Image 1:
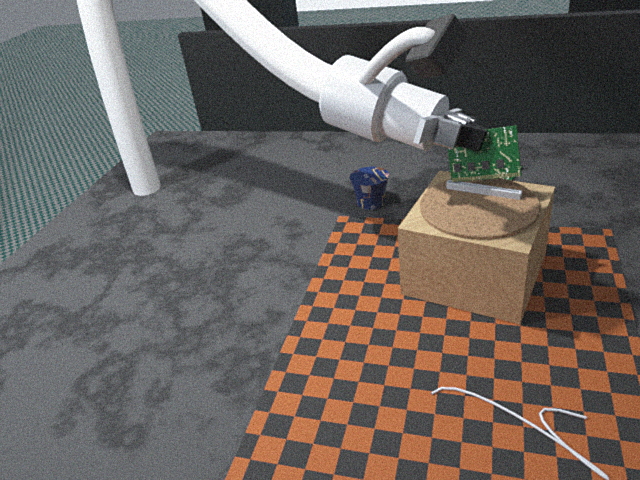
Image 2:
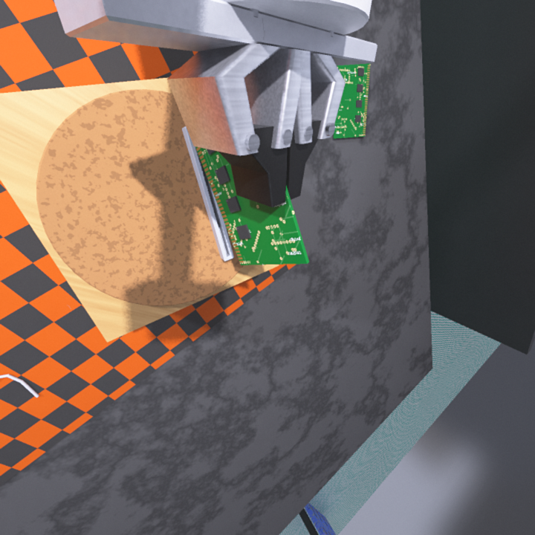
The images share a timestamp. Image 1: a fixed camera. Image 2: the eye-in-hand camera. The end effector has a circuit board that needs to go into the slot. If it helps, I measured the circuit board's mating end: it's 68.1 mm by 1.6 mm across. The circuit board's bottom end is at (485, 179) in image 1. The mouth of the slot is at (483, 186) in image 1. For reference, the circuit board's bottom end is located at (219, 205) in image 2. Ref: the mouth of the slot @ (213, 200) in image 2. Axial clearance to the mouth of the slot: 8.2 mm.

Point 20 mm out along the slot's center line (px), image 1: (484, 168)
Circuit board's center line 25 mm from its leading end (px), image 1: (482, 153)
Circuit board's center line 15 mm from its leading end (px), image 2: (235, 199)
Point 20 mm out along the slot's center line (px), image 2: (226, 205)
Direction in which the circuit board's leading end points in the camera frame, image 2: [-0.66, 0.01, 0.75]
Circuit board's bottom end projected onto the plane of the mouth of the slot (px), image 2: (214, 203)
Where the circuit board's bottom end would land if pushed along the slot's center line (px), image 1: (484, 186)

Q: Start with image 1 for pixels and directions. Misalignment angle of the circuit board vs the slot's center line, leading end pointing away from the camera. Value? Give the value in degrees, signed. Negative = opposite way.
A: -20

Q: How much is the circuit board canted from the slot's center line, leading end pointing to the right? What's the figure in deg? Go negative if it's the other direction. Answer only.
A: 9

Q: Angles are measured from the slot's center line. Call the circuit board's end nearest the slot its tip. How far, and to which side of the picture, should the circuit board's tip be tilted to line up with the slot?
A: 9° to the left

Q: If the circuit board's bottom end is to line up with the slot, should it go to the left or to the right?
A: Left

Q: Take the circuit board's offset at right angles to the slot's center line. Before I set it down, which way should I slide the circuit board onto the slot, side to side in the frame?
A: Left

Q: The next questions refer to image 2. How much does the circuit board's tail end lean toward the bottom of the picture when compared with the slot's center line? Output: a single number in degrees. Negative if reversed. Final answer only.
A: -21

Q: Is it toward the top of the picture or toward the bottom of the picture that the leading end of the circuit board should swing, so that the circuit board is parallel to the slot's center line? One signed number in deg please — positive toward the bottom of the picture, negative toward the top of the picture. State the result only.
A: -21
